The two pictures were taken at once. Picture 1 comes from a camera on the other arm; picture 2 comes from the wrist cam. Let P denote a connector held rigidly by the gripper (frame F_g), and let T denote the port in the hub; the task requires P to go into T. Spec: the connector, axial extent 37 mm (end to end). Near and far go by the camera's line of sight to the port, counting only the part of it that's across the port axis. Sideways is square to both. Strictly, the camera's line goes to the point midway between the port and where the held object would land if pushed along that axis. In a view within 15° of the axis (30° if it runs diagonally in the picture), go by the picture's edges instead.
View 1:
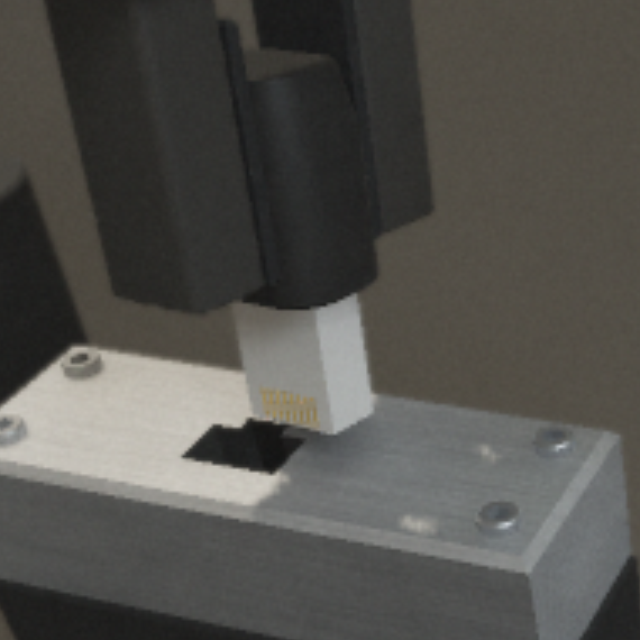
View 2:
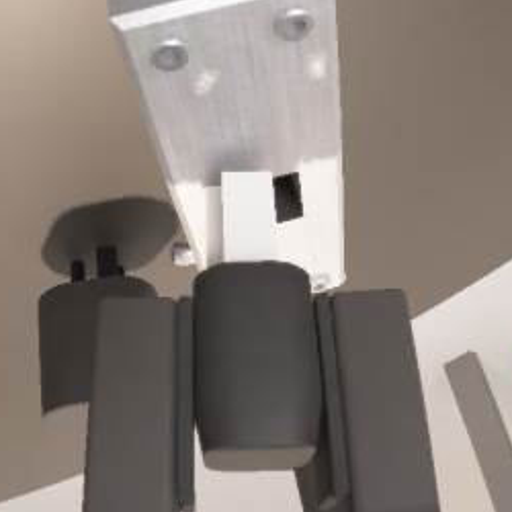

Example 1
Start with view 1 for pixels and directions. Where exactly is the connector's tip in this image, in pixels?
[313, 415]

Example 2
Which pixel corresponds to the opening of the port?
[243, 448]

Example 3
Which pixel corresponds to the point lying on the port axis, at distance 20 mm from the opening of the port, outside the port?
[194, 284]

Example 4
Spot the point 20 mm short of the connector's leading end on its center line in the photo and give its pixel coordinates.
[283, 236]

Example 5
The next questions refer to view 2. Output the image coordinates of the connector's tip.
[244, 195]

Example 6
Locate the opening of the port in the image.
[279, 200]

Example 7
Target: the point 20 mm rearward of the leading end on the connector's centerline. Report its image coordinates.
[251, 327]

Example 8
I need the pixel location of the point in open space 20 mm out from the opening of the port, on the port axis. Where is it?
[313, 317]

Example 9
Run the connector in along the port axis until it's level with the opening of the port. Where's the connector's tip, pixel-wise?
[241, 182]

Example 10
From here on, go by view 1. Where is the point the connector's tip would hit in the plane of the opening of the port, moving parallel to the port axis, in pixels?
[317, 433]

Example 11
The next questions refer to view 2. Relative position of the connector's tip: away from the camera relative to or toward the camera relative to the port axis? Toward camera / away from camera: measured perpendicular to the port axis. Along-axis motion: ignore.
Toward

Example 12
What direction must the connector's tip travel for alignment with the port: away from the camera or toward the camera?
Away

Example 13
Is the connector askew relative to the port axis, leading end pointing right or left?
Right

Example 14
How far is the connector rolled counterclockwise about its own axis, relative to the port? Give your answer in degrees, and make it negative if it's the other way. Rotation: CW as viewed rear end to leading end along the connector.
-9
